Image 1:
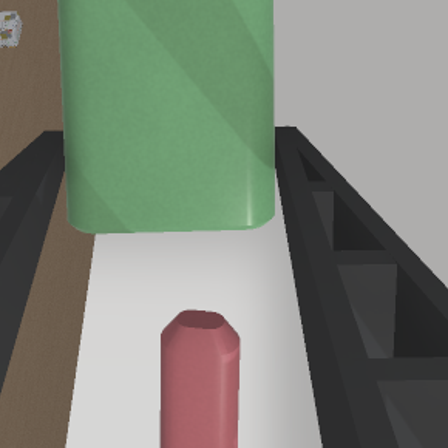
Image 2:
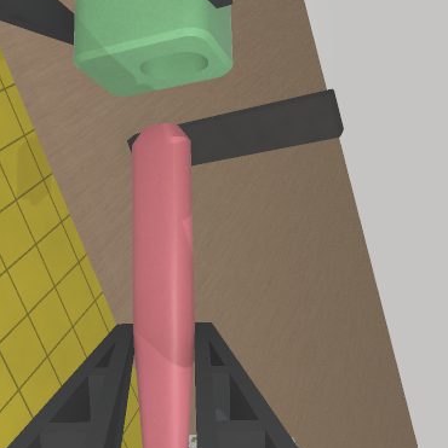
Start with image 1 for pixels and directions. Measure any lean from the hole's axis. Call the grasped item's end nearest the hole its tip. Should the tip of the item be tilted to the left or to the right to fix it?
The tip should be tilted to the left.
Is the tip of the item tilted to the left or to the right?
The tip is tilted to the right.
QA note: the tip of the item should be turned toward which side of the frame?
Left
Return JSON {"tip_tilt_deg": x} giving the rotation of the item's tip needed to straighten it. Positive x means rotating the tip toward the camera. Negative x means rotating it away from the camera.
{"tip_tilt_deg": -4}
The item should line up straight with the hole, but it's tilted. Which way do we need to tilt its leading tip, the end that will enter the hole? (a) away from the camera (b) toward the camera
a
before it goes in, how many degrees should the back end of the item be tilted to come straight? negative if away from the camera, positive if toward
+4°
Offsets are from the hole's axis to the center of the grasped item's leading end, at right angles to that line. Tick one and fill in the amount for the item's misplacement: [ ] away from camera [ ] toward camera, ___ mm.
Toward camera, 7.4 mm
